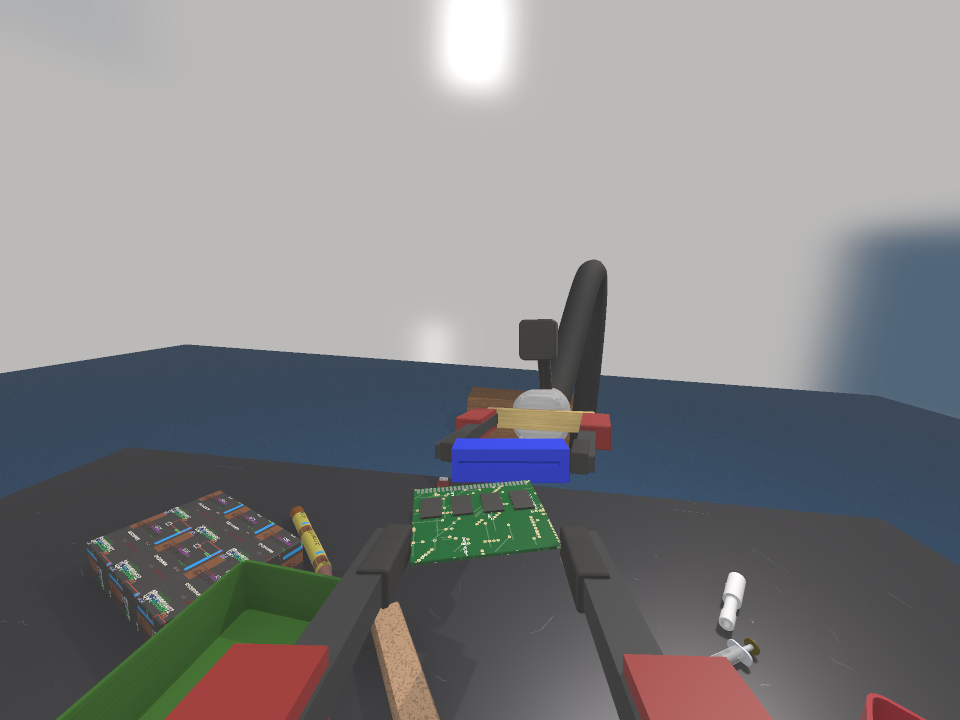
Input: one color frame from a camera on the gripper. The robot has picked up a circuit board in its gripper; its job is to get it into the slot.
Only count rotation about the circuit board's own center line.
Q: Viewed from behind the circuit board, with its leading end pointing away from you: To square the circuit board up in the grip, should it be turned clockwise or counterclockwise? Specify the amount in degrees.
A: counterclockwise, 1.1 deg
